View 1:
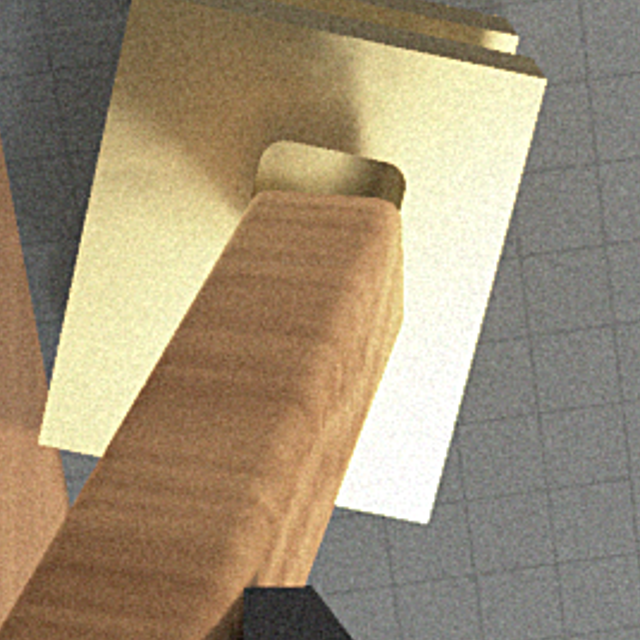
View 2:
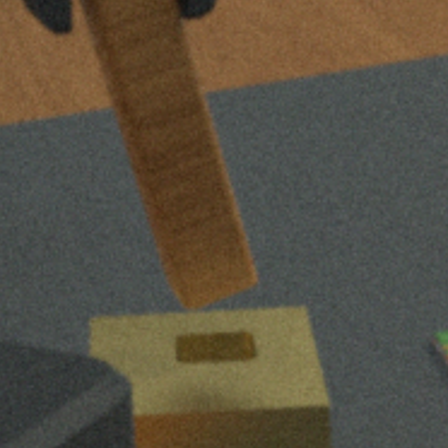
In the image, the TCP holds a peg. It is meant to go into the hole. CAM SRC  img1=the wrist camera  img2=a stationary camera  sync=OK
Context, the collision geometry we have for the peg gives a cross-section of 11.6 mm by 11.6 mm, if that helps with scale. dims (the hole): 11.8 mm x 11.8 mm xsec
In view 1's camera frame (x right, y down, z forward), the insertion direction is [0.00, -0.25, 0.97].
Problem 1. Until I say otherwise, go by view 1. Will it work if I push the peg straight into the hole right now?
No. Tilt the peg's rear end 15.9° to the right and 7.9° nearer to the camera, pivoting on its tip. Twist it 14.0° clockwise, as seen from its rear end. Then slide it straight in.
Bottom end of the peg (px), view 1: (326,263)
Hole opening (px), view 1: (321,221)
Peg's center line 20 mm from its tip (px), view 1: (258,407)
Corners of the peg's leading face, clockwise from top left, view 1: (247,188), (402,199), (404,338), (255,324)
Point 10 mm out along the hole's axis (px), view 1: (326,262)
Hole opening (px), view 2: (215,347)
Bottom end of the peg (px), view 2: (212,279)
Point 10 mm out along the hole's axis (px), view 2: (212,283)
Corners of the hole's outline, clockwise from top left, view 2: (173,334), (253,330), (258,360), (176,364)
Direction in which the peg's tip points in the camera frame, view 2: [0.28, 0.82, 0.49]
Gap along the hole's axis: 10.5 mm
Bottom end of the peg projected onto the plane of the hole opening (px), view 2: (215,347)
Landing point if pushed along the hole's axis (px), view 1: (321,220)
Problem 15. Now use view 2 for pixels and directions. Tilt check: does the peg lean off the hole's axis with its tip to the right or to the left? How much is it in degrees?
12.0° right
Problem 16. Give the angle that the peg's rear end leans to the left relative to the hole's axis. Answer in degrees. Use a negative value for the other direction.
12.0
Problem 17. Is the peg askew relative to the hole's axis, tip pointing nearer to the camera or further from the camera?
Further
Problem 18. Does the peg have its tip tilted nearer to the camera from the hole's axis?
No
